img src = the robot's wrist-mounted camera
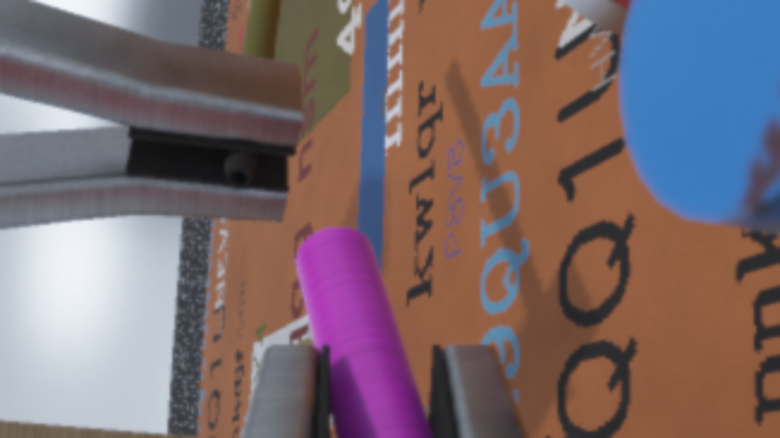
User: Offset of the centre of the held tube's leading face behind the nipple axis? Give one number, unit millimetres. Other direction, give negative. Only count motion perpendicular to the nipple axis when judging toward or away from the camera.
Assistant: -6

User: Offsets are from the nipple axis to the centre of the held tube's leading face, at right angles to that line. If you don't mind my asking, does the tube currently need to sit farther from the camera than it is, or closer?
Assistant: farther
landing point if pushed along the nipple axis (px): [335, 155]
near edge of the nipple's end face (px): [239, 167]

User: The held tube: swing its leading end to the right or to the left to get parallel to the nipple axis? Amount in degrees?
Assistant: 10.9 degrees right

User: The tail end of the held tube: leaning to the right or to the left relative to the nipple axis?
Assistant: right
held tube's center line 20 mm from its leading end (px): [360, 349]
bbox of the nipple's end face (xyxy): [226, 167, 251, 188]
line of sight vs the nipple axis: 34.6 degrees
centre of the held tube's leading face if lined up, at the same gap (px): [224, 279]
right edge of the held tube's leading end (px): [372, 254]
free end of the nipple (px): [239, 178]
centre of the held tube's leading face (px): [334, 256]
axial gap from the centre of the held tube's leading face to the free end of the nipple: 28 mm
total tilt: 10.9 degrees
